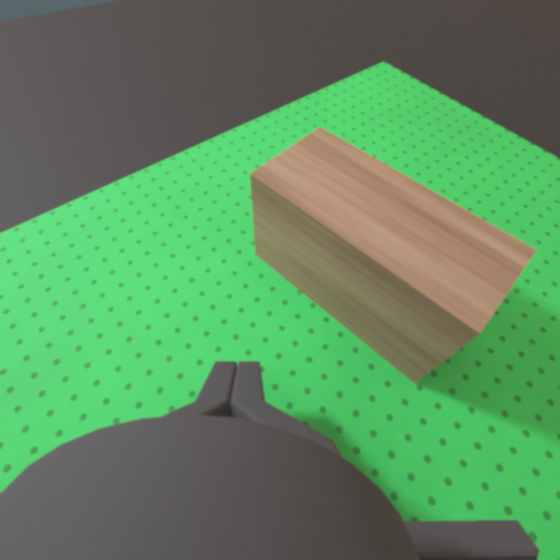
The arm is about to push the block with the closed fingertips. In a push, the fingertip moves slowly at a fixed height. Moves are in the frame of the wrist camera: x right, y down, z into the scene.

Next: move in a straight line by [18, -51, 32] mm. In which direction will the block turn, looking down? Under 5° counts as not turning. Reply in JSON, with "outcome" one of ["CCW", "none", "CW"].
{"outcome": "CW"}
